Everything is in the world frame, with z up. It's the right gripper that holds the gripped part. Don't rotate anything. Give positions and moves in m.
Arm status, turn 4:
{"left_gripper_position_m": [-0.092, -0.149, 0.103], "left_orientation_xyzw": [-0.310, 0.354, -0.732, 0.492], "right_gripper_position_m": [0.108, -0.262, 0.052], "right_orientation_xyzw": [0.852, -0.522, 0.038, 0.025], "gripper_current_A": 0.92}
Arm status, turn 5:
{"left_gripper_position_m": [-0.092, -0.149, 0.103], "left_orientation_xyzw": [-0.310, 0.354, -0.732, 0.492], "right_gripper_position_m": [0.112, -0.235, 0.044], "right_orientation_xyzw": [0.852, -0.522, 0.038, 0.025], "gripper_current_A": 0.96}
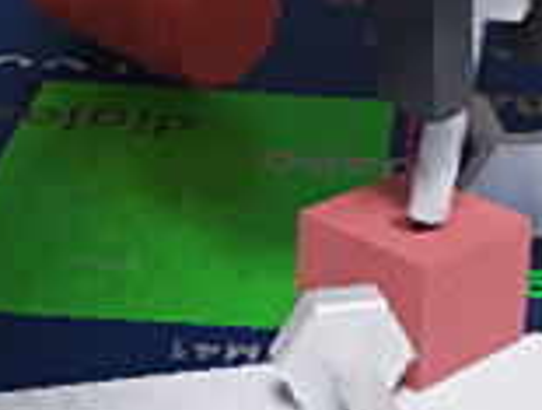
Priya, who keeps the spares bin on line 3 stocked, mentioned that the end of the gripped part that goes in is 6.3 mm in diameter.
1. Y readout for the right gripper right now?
-0.235 m

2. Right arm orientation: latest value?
[0.852, -0.522, 0.038, 0.025]

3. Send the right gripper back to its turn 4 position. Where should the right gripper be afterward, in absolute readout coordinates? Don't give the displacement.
[0.108, -0.262, 0.052]

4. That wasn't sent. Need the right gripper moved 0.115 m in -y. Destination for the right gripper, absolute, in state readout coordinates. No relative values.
[0.112, -0.350, 0.044]
